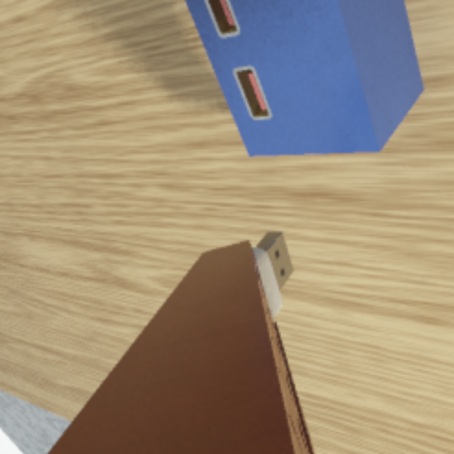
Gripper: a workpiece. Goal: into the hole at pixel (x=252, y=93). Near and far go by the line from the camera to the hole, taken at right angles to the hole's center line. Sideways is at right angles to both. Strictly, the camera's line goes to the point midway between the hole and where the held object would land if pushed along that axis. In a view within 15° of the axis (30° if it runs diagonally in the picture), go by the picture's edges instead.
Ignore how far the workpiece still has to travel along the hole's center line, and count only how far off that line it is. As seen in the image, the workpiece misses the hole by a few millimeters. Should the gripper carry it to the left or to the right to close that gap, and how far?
To the left, 32 mm
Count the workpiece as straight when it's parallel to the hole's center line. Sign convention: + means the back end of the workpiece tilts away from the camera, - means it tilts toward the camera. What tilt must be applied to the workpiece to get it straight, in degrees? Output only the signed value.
+11
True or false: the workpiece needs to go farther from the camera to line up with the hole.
False
